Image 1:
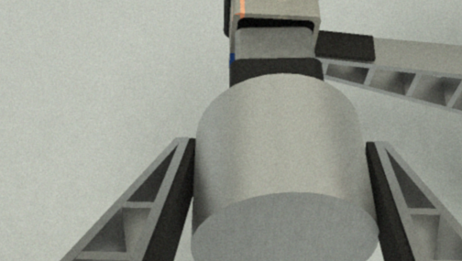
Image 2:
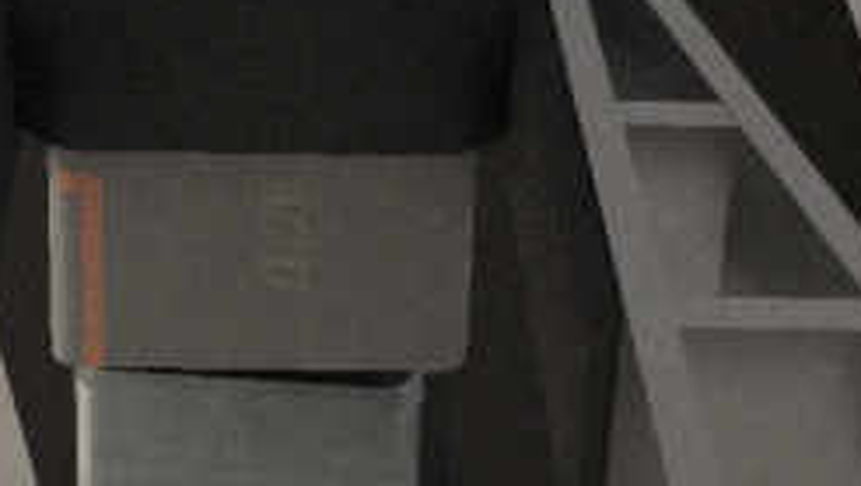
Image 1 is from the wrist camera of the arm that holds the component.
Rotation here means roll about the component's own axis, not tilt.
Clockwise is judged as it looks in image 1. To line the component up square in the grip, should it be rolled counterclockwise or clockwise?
counterclockwise
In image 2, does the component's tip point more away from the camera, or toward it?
toward
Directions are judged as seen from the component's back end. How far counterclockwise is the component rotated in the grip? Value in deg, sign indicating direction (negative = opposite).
-2
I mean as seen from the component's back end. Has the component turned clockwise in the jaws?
yes
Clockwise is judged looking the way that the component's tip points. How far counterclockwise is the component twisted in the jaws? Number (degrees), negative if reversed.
-2
